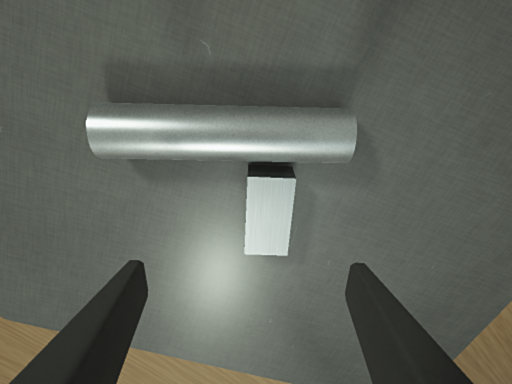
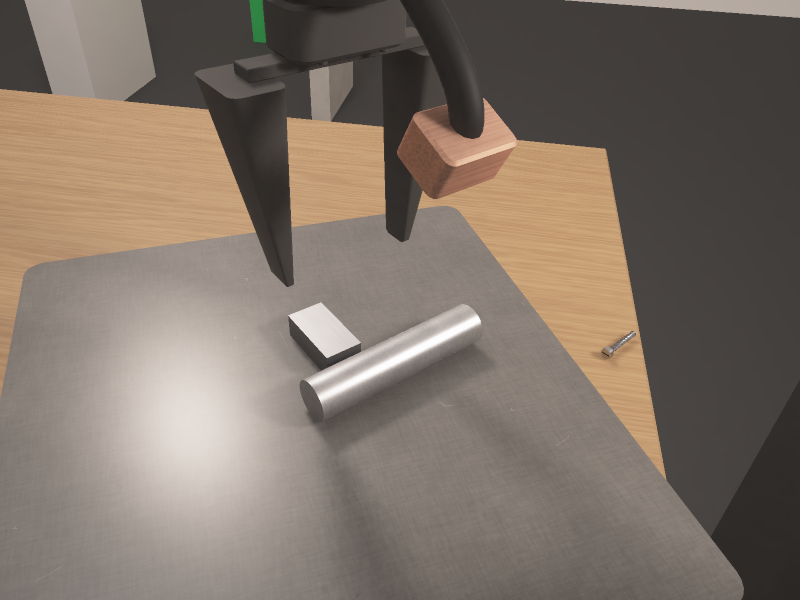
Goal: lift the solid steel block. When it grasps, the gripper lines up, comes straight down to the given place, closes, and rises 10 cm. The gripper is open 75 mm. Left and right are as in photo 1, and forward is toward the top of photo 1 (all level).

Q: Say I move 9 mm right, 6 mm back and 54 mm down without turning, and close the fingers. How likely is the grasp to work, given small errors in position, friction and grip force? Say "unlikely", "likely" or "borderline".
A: borderline

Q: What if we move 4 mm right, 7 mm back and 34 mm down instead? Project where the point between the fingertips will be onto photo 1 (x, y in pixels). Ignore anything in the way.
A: [256, 240]

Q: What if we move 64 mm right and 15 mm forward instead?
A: [429, 242]
